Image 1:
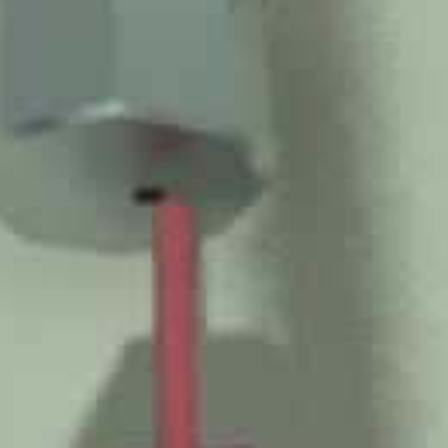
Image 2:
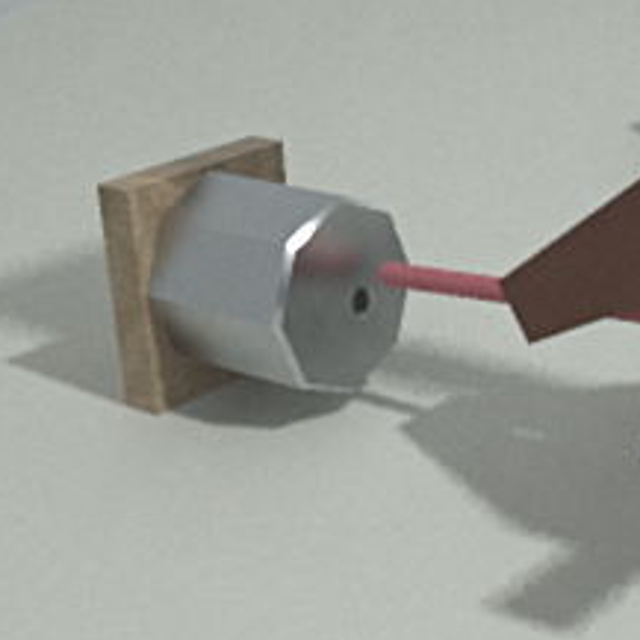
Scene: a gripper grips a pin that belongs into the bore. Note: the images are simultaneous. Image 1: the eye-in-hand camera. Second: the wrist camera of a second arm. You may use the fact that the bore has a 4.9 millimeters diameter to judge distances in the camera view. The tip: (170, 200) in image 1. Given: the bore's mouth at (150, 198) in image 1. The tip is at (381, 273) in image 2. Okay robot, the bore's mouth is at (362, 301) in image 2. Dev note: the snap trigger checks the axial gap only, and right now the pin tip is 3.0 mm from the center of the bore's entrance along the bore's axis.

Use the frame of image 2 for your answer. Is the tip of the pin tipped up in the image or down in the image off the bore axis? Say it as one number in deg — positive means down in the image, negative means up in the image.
3

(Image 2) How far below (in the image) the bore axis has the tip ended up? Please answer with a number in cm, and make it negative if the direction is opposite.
-0.6
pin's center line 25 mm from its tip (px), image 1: (175, 404)
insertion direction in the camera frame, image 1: [-0.05, -0.86, 0.51]
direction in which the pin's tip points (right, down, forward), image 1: [-0.03, -0.83, 0.56]
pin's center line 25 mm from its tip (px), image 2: (493, 289)
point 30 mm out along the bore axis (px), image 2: (497, 332)
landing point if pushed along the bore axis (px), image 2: (369, 270)
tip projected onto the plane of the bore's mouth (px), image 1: (169, 177)

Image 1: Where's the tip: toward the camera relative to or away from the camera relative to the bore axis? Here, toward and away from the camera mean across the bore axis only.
toward

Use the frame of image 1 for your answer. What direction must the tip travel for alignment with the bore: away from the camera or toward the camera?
away
